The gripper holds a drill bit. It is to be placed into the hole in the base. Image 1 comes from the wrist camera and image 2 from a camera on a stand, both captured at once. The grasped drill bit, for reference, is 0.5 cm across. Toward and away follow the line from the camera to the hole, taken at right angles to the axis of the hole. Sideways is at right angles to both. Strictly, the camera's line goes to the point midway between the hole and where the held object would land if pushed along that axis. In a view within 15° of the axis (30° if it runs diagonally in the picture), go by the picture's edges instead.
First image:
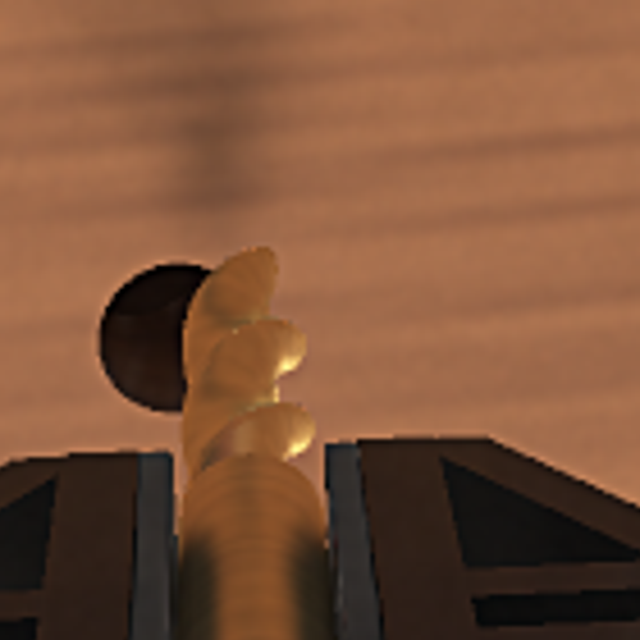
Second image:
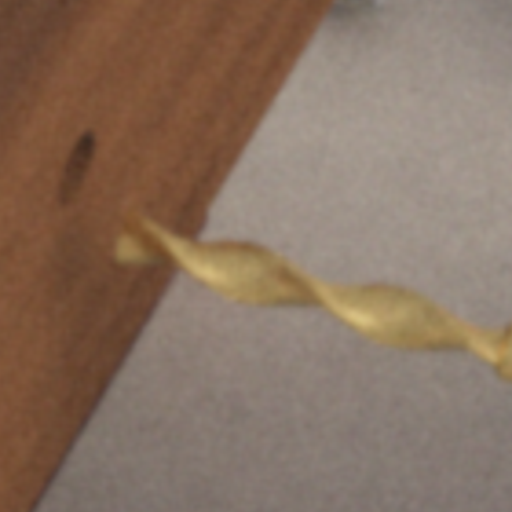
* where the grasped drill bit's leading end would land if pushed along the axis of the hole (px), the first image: (224, 264)
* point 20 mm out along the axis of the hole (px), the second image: (300, 255)
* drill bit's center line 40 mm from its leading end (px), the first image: (255, 591)
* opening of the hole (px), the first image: (176, 338)
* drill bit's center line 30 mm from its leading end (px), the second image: (478, 341)
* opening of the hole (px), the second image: (76, 169)
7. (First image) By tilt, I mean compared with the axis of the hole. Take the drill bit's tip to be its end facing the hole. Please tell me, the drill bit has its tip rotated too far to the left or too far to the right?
Too far to the right.
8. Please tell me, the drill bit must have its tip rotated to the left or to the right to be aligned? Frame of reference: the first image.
To the left.
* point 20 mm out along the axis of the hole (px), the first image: (246, 493)
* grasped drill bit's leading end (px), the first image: (242, 299)
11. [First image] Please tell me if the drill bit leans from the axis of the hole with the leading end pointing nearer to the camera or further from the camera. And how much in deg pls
further, 6.5°
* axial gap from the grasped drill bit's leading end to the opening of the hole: 5 mm
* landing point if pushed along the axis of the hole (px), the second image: (65, 213)
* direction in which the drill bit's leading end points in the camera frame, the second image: [-0.95, -0.27, 0.13]
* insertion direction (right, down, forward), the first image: [-0.14, -0.31, 0.94]
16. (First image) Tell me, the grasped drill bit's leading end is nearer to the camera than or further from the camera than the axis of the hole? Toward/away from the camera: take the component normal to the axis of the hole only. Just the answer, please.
nearer
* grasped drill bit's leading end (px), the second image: (123, 236)
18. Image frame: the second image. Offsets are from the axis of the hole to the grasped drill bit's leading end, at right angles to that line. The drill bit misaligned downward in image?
Yes
